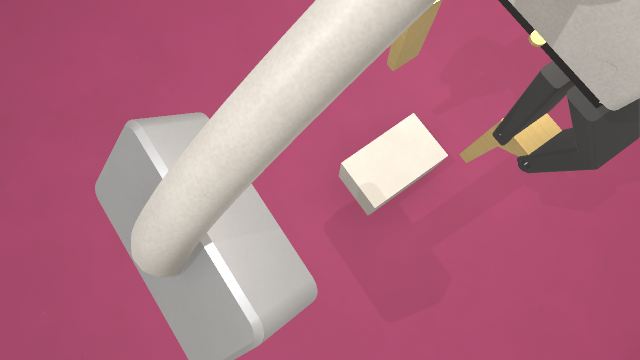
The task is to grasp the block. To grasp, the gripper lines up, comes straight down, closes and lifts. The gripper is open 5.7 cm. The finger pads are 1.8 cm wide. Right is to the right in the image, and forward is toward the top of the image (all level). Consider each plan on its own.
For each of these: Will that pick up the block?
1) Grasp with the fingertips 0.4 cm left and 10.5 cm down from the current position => No
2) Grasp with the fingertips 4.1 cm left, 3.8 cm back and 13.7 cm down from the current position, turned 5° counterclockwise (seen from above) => No
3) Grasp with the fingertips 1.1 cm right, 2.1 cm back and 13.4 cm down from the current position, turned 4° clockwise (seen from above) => No
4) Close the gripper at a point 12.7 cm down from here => Yes
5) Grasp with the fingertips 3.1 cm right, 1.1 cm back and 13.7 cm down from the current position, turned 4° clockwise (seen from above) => No
